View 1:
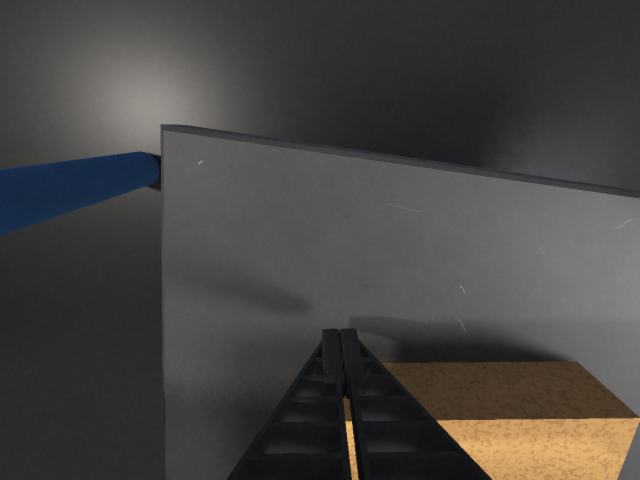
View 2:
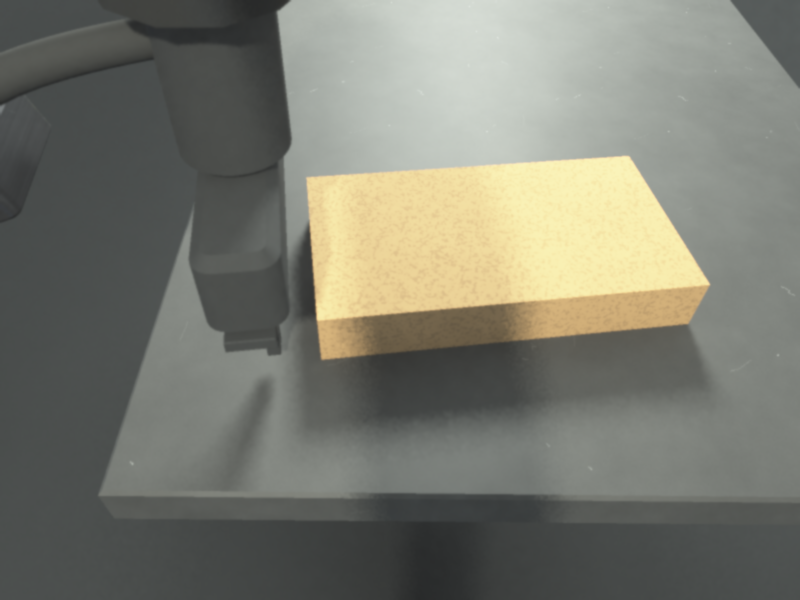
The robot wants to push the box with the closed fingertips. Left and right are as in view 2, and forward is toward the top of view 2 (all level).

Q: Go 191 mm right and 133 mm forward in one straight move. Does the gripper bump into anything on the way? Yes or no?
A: Yes
